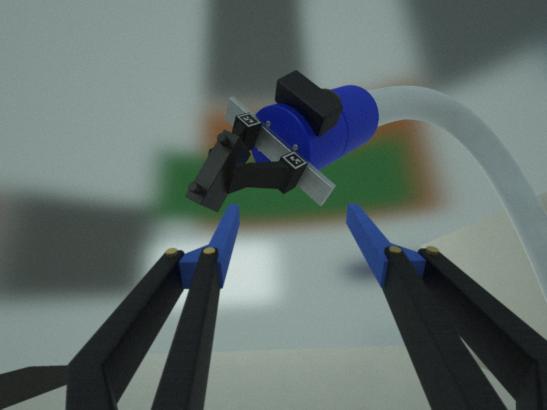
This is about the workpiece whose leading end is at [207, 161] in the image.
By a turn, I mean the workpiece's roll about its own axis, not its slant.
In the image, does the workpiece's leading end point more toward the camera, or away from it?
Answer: Toward
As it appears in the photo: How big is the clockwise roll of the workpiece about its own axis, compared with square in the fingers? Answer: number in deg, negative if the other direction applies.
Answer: -16.7
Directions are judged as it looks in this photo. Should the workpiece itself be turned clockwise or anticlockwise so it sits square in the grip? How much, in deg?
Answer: Clockwise, 16.7°
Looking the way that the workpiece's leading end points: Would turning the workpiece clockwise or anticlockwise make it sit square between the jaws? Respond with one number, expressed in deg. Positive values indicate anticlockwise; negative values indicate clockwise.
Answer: 16.7
